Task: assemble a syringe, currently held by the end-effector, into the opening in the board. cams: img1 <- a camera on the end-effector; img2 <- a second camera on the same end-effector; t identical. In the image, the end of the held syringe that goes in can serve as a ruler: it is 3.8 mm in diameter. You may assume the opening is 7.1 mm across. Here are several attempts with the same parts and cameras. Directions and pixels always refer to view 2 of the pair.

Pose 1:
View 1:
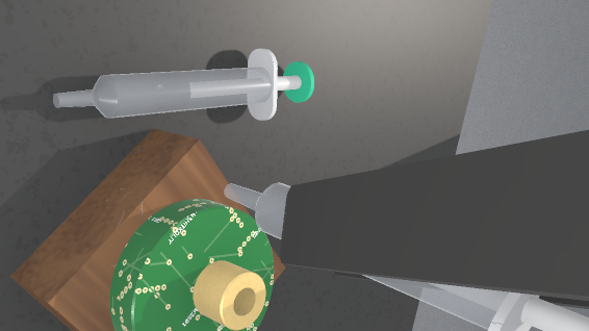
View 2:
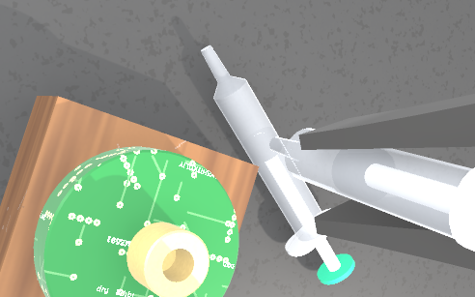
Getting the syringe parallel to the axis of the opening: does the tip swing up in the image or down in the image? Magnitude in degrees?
5 deg down

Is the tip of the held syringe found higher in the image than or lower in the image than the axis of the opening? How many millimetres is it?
29.9 mm higher

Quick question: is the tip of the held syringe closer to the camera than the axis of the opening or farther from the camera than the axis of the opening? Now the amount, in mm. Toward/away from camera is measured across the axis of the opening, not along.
10.1 mm farther

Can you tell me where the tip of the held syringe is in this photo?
[275, 144]

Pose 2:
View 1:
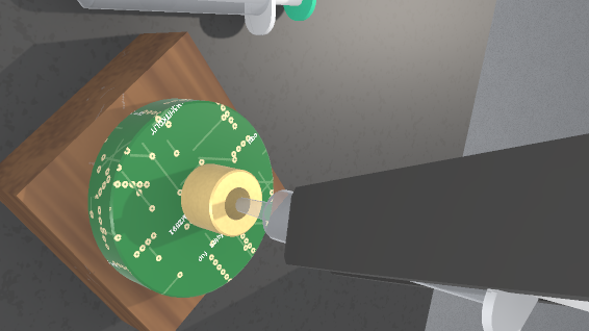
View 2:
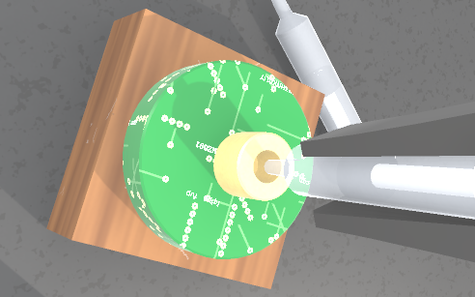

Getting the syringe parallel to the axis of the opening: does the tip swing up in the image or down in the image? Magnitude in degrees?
0 deg

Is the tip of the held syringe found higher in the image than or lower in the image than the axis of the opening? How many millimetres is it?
0.0 mm

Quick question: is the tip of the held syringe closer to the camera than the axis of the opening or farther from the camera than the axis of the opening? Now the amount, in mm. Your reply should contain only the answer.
0.0 mm

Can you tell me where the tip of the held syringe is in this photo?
[270, 166]

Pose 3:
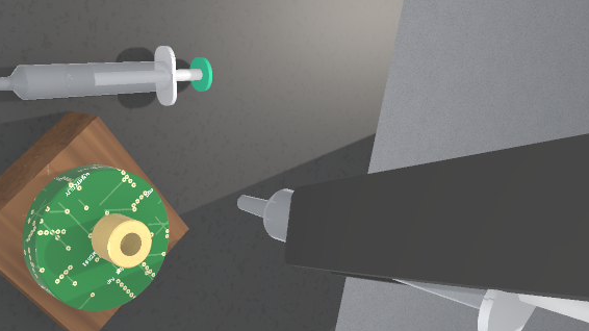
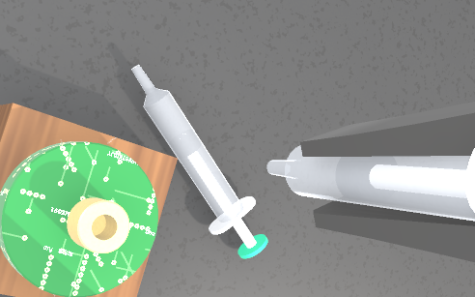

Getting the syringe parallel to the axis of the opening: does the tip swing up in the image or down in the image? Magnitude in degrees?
0 deg

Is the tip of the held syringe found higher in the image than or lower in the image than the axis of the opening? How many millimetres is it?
22.1 mm higher

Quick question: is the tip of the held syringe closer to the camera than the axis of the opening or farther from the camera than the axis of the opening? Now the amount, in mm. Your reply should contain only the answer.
11.8 mm farther

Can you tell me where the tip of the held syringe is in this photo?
[273, 167]

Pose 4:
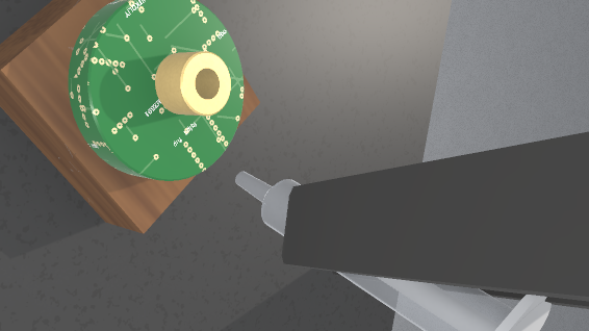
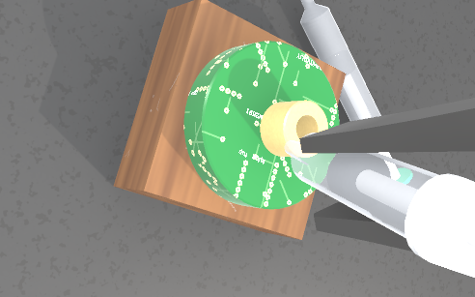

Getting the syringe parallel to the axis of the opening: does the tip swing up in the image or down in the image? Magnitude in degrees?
9 deg down

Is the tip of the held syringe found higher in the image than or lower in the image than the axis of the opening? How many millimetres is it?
4.2 mm lower

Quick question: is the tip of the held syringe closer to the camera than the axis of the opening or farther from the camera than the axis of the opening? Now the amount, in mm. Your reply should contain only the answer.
19.8 mm closer

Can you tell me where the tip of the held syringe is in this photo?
[291, 147]

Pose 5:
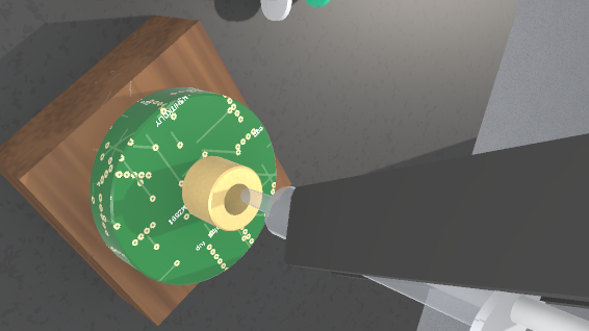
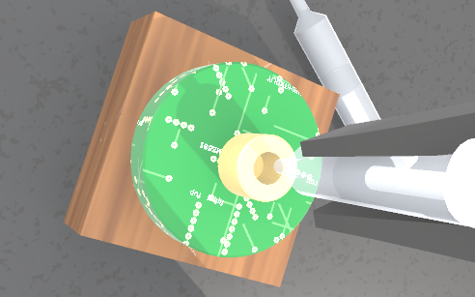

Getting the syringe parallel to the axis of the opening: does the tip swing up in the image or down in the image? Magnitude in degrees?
1 deg up

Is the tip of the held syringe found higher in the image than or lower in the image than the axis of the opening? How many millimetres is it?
0.8 mm higher

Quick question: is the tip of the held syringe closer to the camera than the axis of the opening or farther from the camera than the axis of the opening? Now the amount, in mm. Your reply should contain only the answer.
1.4 mm farther

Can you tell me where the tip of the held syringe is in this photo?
[280, 166]
